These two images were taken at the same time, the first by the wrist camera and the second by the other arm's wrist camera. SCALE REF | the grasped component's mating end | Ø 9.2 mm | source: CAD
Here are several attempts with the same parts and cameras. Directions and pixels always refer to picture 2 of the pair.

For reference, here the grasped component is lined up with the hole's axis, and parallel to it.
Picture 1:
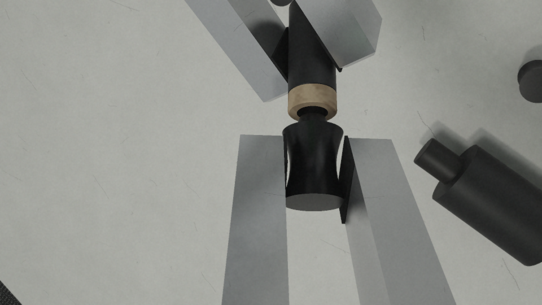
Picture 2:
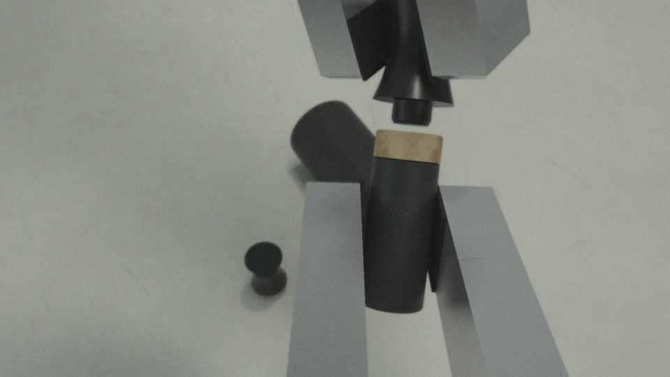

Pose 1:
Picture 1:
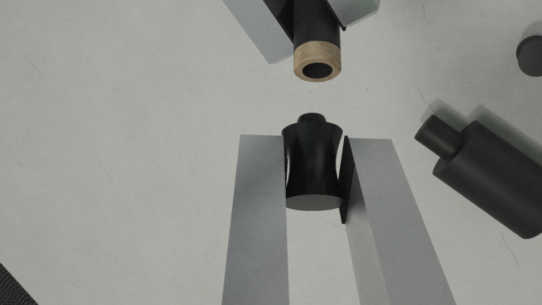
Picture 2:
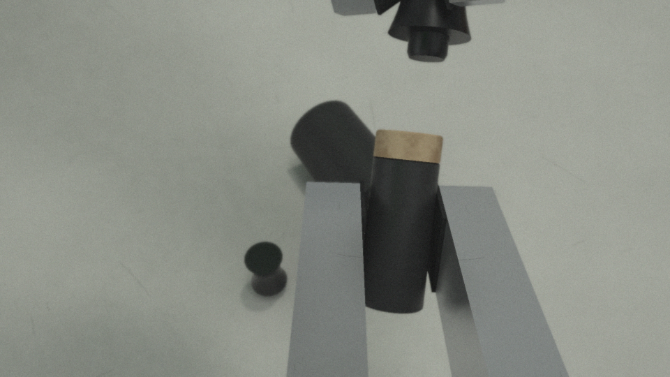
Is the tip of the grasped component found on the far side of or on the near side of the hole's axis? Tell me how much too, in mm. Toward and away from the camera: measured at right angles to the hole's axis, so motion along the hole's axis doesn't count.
1 mm to the near side
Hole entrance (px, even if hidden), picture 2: (409, 133)
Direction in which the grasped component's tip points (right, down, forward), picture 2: [-0.11, 0.99, 0.05]
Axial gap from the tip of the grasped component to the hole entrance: 17 mm

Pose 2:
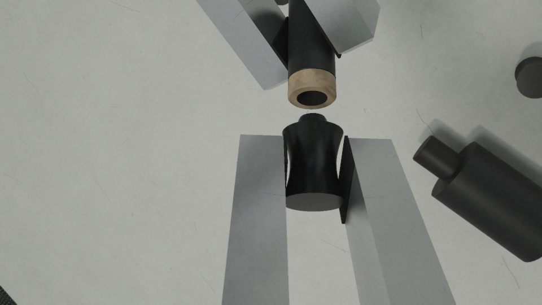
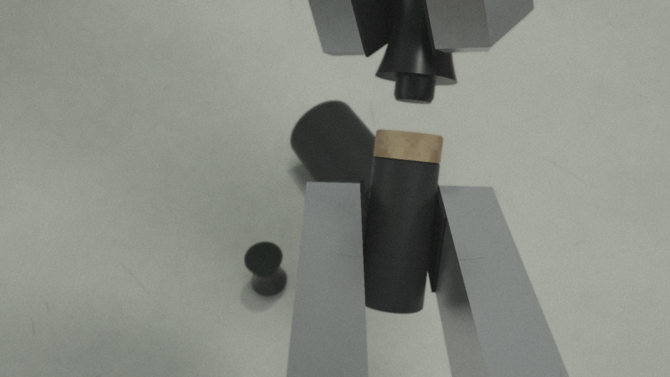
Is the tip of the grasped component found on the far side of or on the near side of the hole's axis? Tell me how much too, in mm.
0 mm
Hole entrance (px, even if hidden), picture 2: (409, 133)
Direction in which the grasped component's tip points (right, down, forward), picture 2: [-0.11, 0.99, 0.06]
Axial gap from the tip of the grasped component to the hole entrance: 7 mm
